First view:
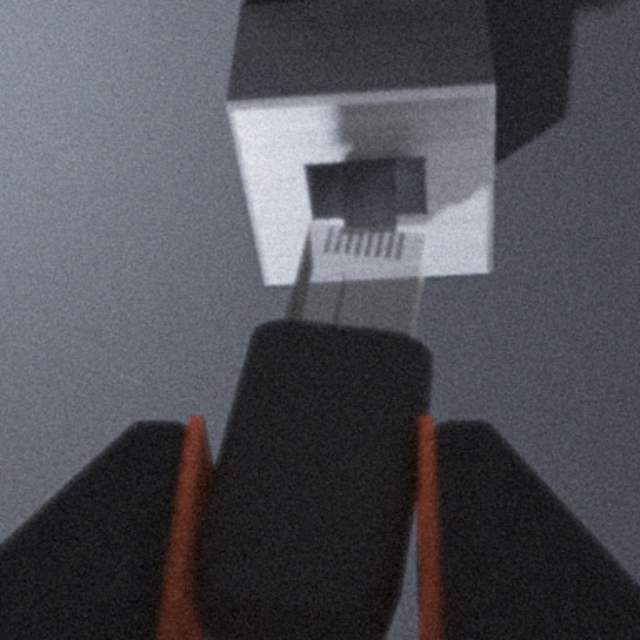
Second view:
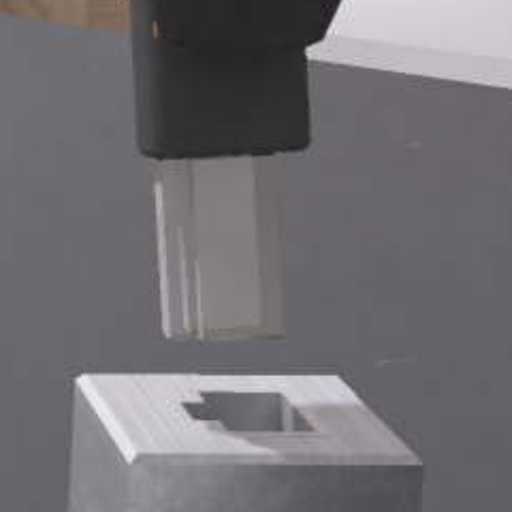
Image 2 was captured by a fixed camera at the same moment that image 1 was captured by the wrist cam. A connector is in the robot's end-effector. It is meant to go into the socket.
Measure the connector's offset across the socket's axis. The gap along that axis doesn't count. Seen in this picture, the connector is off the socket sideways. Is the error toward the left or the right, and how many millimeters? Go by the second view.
Toward the left, 2.3 mm
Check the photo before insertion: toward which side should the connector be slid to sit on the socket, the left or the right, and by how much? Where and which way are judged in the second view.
The right, 2.3 mm
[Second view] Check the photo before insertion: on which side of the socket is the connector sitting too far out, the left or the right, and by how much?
The left, 2.3 mm
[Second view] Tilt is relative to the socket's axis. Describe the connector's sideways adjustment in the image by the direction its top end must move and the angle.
Right, 6.7°
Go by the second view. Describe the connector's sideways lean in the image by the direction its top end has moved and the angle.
Left, 6.7°
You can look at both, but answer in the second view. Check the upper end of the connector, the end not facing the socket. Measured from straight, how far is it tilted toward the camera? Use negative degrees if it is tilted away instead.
-7.8°
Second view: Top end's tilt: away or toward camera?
away
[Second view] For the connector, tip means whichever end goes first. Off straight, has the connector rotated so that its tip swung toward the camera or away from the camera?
Toward the camera
